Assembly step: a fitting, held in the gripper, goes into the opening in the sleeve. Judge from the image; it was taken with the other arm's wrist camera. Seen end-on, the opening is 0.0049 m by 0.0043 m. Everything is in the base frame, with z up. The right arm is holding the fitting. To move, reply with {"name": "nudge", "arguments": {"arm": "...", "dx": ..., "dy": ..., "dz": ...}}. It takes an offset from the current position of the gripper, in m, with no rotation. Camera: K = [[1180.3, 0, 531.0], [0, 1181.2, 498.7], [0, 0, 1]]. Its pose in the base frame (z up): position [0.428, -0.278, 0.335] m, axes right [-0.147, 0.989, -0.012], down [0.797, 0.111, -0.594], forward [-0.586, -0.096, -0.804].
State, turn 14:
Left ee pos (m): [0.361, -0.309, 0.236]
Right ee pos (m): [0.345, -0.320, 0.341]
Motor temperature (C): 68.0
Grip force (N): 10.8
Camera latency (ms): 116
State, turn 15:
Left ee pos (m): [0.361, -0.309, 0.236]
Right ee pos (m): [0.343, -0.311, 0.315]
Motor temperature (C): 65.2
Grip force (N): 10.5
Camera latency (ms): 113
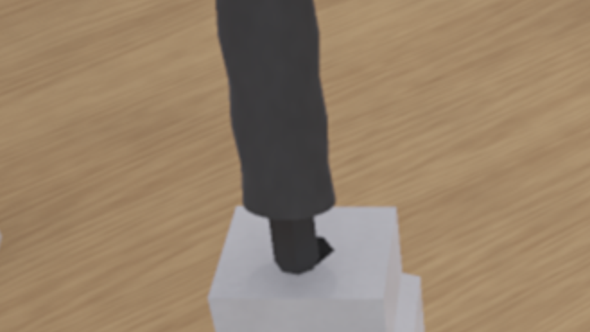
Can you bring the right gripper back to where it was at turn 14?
{"name": "nudge", "arguments": {"arm": "right", "dx": 0.002, "dy": -0.009, "dz": 0.026}}
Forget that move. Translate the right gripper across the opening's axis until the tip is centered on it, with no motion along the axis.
{"name": "nudge", "arguments": {"arm": "right", "dx": -0.003, "dy": 0.000, "dz": 0.000}}
